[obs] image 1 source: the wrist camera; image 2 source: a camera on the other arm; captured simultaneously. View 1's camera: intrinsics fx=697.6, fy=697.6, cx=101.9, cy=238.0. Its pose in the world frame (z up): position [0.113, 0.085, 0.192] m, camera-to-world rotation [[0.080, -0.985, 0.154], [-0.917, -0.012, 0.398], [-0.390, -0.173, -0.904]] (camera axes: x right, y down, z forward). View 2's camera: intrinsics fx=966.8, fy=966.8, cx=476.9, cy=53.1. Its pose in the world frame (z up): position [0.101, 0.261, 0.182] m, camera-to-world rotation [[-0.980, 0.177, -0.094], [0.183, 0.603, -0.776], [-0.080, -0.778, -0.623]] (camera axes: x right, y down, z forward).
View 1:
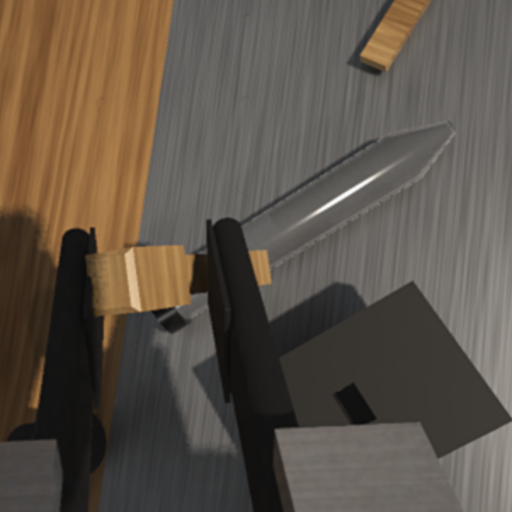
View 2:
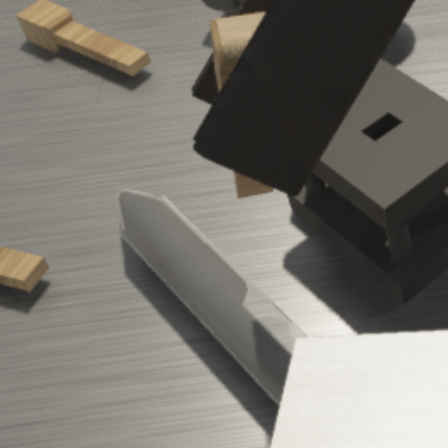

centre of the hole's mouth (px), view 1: [353, 406]
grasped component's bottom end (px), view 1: [261, 267]
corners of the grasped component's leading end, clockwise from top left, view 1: [250, 252], [267, 249], [271, 283], [255, 285]
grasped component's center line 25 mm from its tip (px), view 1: [198, 274]
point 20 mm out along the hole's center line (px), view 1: [346, 411]
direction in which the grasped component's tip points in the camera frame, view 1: [0.65, -0.02, 0.76]
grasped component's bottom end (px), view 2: [254, 186]
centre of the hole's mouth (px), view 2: [381, 126]
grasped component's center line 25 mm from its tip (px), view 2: [250, 122]
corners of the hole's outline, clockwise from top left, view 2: [361, 131], [388, 112], [402, 121], [375, 141]
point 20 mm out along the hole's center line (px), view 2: [368, 59]
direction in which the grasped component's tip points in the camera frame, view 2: [-0.16, 0.59, 0.79]
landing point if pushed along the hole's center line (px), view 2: [261, 210]
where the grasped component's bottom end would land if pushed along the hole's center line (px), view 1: [267, 272]

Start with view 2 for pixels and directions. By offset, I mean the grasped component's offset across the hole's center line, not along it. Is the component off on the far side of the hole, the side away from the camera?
No

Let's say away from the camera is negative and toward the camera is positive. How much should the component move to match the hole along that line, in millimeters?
-16.1 mm

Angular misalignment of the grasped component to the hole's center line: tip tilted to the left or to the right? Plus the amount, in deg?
8.7 degrees left

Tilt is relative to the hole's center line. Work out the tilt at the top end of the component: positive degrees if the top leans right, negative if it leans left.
+8.7°

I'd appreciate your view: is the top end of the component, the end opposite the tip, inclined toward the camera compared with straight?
Yes

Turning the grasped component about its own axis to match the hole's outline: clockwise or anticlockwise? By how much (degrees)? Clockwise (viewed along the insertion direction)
26.6 degrees anticlockwise
